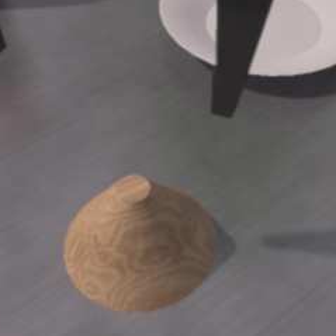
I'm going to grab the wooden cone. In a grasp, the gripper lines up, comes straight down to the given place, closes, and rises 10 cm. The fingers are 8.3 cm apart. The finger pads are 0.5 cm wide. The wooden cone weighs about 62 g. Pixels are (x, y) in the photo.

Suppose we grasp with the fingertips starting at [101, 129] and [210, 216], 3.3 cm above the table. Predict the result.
The fingers miss it, and close on air.
